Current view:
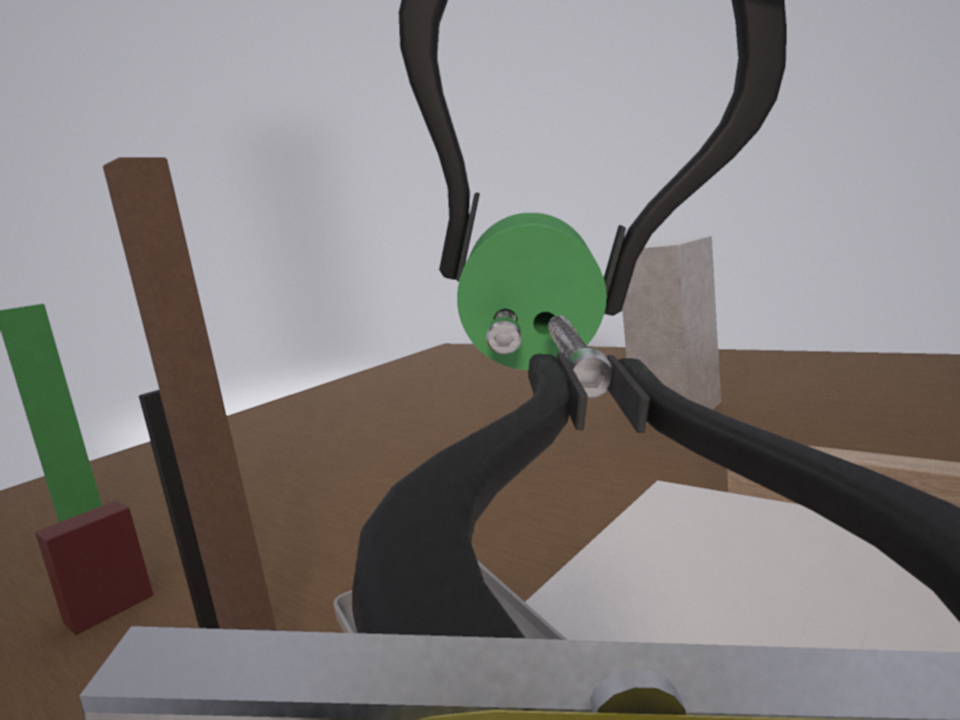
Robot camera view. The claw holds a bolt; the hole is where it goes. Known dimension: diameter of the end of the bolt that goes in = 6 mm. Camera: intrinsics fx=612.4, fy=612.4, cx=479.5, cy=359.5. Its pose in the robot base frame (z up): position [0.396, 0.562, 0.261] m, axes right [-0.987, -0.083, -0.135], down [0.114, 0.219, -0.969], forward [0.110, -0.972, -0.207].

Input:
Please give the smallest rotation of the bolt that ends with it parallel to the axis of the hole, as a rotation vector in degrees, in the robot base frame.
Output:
[-3, -1, -5]
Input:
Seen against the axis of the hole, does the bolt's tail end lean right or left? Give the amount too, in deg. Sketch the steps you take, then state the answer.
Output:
Tip at (558, 325)
30 mm back along its center line: (578, 356)
If it were straight, that would be at (566, 364)
The difference has a component of 13.2 px right
At about 4.49 px/mm, that's 13.2 / 4.49 = 2.9 mm
Its tail end leans asin(2.9 / 30) = 6° that way, so its tip points left
=> Right, 6 deg
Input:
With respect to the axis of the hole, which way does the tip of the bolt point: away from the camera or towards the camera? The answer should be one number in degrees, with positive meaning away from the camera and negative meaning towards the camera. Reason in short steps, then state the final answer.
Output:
Tip at (558, 325)
30 mm back along its center line: (578, 356)
If it were straight, that would be at (566, 364)
The difference has a component of 5.9 px towards the camera
At about 4.16 px/mm, that's 5.9 / 4.16 = 1.4 mm
Its tail end leans asin(1.4 / 30) = 3° that way, so its tip points away from the camera
=> +3
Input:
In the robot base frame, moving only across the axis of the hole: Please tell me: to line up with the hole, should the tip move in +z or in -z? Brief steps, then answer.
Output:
Move right ≈ -3.6 mm, along [-1.00, 0.01, 0.04]
Move away from the camera ≈ 2.2 mm, along [-0.04, -0.13, -0.99]
z: -3.6 × 0.04 + 2.2 × -0.99 = -2.3 mm
=> -z
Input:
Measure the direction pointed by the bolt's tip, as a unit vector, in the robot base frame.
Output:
[0.10, -0.99, 0.08]
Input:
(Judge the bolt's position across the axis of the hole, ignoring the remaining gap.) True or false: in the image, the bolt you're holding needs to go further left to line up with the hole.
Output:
True
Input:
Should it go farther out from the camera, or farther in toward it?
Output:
Farther out from the camera, 2.2 mm.
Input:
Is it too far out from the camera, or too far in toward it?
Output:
Too far in toward the camera, 2.2 mm.
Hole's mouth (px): (545, 323)
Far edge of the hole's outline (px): (547, 334)
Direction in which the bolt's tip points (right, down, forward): [-0.02, -0.28, 0.96]
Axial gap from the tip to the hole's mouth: 11.6 mm
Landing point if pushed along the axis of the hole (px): (556, 313)
